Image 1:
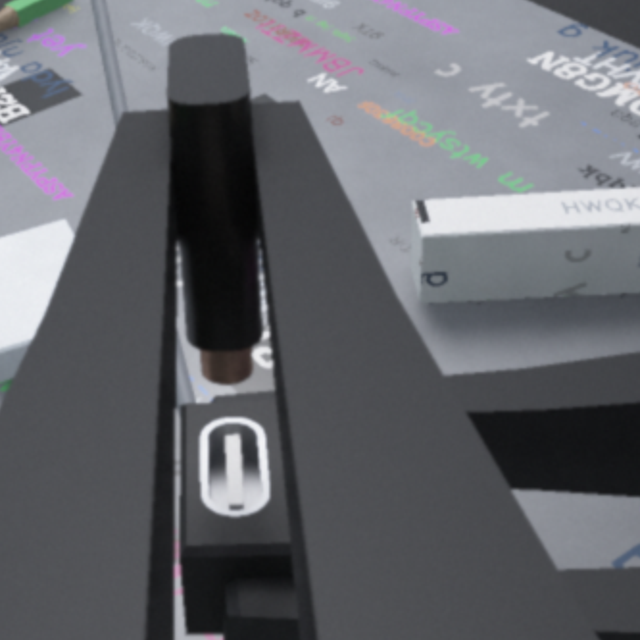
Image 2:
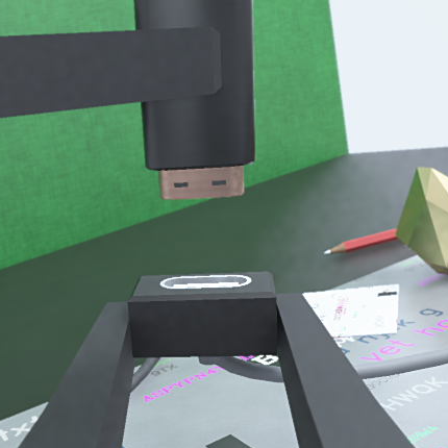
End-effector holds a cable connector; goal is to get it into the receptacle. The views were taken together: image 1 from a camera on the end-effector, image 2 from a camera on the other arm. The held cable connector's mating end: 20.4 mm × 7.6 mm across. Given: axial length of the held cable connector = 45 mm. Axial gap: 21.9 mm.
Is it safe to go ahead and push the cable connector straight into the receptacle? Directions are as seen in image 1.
Yes. It's lined up and straight, so guide it straight in.
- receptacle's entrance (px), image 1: [233, 464]
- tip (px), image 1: [226, 345]
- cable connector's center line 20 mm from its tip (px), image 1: [218, 226]
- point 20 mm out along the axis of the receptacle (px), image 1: [226, 356]
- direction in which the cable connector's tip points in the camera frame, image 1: [0.10, 0.92, 0.39]
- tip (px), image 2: [201, 195]
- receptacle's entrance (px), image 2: [205, 281]
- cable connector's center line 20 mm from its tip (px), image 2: [197, 110]
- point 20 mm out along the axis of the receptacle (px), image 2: [201, 203]
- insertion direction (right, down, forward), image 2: [0.07, 0.94, 0.33]
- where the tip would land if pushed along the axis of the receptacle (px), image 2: [205, 281]
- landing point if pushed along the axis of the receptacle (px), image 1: [233, 464]
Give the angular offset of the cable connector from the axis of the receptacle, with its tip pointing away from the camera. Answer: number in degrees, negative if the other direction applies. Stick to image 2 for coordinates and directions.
0.0
